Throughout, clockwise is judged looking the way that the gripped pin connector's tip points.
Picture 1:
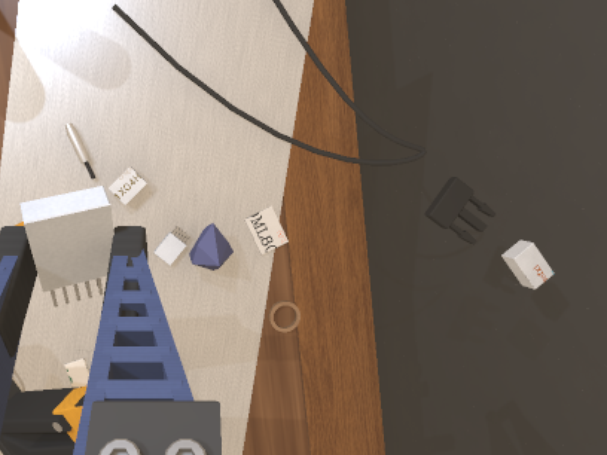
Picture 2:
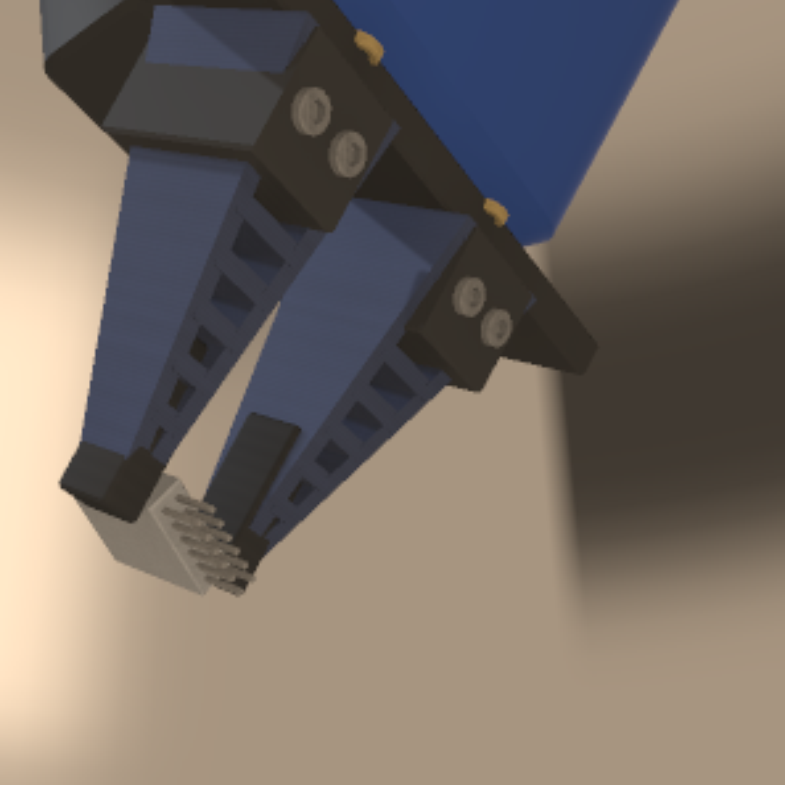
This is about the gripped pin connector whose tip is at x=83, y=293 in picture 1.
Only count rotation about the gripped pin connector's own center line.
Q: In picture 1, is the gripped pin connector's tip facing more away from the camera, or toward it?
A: away

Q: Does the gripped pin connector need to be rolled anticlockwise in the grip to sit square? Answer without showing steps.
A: no

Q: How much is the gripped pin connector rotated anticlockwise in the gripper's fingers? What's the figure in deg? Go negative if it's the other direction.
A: +20

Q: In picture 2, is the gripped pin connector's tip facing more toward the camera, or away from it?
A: toward
